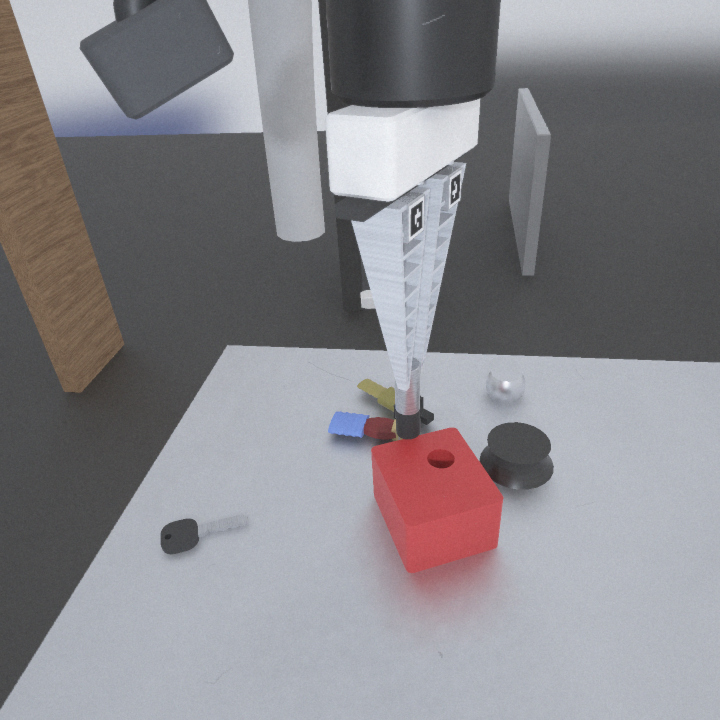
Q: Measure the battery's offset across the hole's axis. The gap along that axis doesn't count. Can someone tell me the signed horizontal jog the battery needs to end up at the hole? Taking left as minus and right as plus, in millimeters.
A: +19 mm
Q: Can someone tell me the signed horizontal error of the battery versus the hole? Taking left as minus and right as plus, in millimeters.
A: -19 mm
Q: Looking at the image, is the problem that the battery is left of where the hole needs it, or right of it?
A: It's left of it.
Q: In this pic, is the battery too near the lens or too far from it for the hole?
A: Too far
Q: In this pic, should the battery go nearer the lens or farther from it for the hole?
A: Nearer
